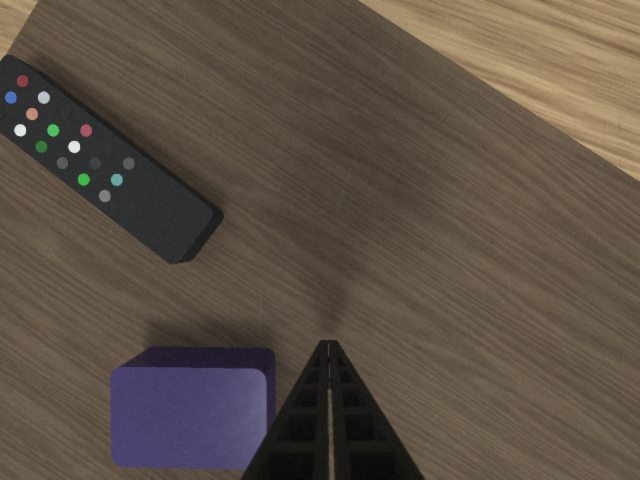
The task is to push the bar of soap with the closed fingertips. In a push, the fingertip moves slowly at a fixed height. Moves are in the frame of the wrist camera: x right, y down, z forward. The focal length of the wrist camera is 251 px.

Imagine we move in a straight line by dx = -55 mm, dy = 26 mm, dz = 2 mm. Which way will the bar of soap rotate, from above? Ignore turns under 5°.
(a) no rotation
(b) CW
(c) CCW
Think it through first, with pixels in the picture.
The push goes from (328, 348) to (238, 389).
In the picture, it goes mostly left.
The center of mass is at (199, 402).
The push's line passes through the center of mass.
Pushing left, through the center of mass, slides it with almost no turn.
Answer: a

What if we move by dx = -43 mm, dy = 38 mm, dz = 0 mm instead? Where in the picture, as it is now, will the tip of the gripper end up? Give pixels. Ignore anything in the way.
(256, 412)
